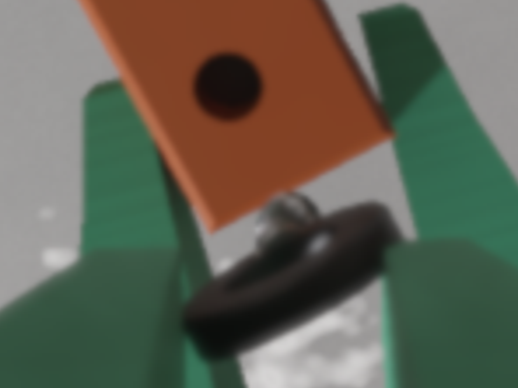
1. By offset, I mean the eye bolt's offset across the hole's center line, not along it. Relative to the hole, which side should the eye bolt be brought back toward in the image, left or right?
Left
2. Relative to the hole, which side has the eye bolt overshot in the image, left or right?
Right
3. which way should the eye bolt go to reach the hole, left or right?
left
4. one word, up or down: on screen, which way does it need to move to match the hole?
up
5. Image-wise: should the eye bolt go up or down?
Up
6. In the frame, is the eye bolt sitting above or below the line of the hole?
Below
